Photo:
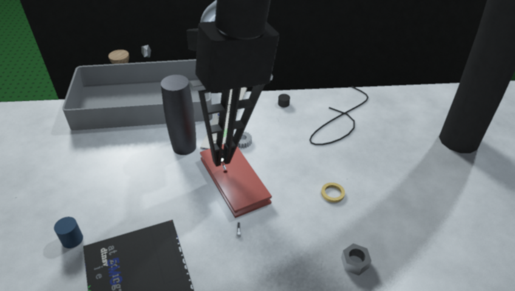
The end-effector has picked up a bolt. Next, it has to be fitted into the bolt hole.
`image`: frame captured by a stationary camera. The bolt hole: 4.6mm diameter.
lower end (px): [224, 168]
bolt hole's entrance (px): [225, 171]
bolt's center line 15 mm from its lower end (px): [221, 160]
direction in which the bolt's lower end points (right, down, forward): [0.19, 0.67, 0.72]
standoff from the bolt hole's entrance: 3.3 mm
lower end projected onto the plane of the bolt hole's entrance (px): [225, 170]
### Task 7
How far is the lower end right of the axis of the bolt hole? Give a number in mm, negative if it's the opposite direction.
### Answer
-0.5
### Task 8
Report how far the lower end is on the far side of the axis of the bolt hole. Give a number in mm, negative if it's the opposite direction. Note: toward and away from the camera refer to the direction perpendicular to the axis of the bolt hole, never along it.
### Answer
1.3
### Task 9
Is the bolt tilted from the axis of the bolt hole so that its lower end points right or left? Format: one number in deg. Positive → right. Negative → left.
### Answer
12
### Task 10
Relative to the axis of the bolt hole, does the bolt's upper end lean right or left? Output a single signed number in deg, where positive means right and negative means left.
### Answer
-12
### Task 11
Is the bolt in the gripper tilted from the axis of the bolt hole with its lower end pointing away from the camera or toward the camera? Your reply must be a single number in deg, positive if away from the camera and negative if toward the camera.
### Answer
3
